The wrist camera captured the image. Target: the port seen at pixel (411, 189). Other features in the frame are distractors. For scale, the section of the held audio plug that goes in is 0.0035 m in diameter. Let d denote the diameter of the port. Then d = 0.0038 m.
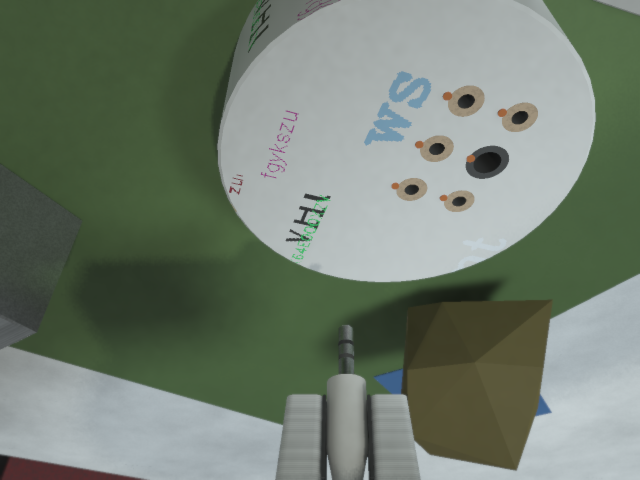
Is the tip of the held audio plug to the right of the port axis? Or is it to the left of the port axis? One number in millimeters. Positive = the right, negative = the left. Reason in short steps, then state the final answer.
Tip at (345,327), port at (411,189)
Gap along the axis ≈ 32.4 mm
Pushed straight in, it lands at (340,227)
Its miss has a component of 74.6 px to the left
Scale that way ≈ 3.76 px/mm
Offset = 74.6 / 3.76 = 19.8 mm
So: -19.8

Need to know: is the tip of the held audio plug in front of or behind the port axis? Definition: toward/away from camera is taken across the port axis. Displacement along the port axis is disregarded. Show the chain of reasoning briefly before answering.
Tip at (345,327), port at (411,189)
Gap along the axis ≈ 32.4 mm
Pushed straight in, it lands at (340,227)
Its miss has a component of 29.2 px away from the viewer
Scale that way ≈ 2.64 px/mm
Offset = 29.2 / 2.64 = 11.1 mm
So: behind

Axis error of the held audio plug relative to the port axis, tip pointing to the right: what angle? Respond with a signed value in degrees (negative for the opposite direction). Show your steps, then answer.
Tip at (345,327)
30 mm back along its center line: (347,458)
If it were straight, that would be at (352,458)
The difference has a component of 4.6 px to the left
At about 5.05 px/mm, that's 4.6 / 5.05 = 0.9 mm
Its rear end leans asin(0.9 / 30) = 2° that way, so its tip points to the right
So: 2

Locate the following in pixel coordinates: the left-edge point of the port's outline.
(404,190)

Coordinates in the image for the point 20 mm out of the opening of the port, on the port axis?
(422,248)

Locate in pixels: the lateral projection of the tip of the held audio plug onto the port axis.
(430,291)

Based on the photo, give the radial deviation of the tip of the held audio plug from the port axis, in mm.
22.7

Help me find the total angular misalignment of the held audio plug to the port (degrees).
2
